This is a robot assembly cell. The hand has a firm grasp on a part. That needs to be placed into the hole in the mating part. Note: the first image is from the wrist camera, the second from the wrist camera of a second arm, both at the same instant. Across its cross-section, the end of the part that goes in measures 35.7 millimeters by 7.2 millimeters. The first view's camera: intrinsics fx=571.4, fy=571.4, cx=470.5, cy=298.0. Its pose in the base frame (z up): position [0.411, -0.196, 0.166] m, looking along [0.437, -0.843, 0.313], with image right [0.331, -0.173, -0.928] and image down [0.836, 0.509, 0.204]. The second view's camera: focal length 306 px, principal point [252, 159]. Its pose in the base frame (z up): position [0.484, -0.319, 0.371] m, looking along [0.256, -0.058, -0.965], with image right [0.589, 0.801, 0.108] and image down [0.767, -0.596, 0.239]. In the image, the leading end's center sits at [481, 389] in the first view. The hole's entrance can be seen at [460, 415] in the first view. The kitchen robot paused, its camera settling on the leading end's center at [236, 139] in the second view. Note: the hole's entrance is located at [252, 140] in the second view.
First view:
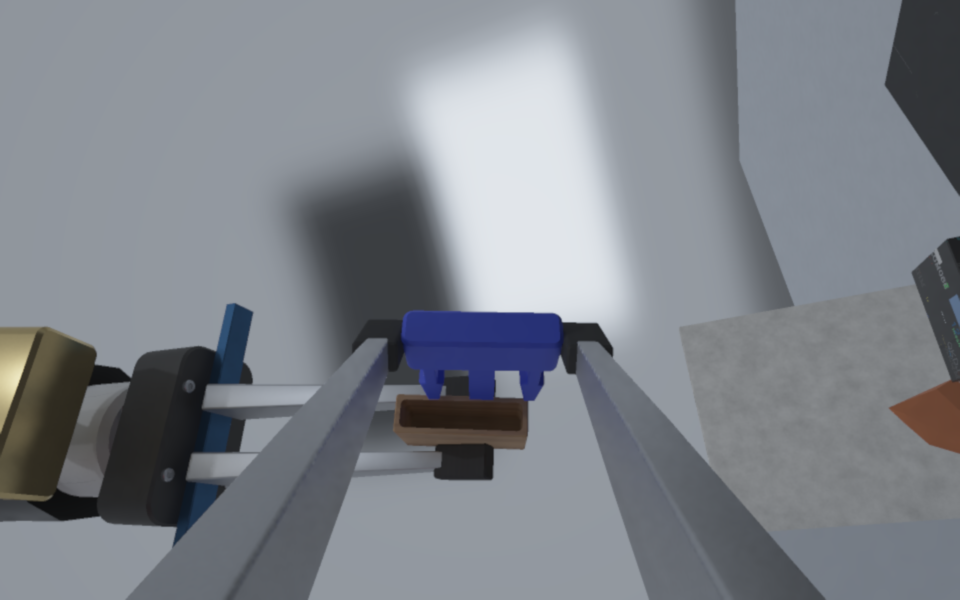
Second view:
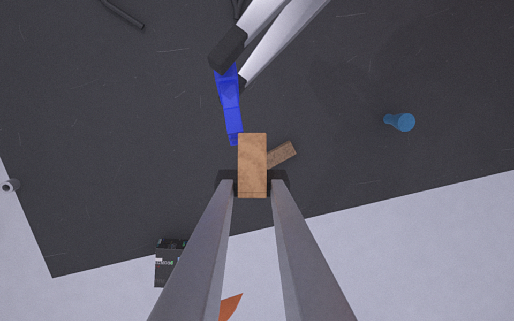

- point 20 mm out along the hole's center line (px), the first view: [456, 400]
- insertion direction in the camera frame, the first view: [0.05, 0.39, 0.92]
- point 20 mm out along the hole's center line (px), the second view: [252, 98]
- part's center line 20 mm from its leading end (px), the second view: [230, 100]
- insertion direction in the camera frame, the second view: [0.00, 1.00, -0.09]
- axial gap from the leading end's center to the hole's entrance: 1.2 mm
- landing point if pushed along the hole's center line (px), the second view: [236, 141]
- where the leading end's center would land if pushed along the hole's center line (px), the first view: [481, 390]
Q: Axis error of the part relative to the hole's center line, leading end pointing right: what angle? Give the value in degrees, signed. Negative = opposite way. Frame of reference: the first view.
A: -2.2
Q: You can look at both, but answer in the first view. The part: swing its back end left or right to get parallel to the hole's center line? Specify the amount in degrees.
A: 2.2 deg left
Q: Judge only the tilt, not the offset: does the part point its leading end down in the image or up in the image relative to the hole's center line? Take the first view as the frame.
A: down
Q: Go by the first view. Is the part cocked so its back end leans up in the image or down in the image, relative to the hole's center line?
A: up
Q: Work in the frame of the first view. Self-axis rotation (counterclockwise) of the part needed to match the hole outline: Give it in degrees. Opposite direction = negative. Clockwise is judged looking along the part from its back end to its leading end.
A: -1.5
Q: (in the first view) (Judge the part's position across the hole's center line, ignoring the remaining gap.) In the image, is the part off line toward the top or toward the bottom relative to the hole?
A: Toward the top
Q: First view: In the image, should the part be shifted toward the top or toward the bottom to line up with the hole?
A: Toward the bottom
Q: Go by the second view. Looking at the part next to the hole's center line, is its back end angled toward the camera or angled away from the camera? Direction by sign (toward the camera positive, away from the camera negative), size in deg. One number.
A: -2.1
